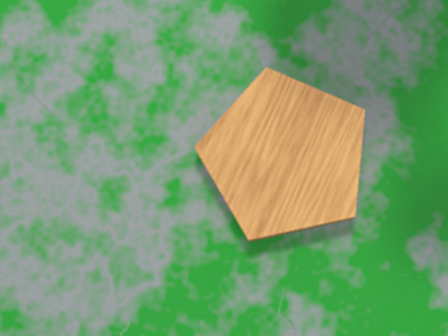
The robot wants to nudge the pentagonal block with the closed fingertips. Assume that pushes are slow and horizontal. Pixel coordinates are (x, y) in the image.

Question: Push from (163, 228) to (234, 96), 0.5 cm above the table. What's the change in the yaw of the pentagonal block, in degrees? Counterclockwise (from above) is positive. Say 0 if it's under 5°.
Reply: -36
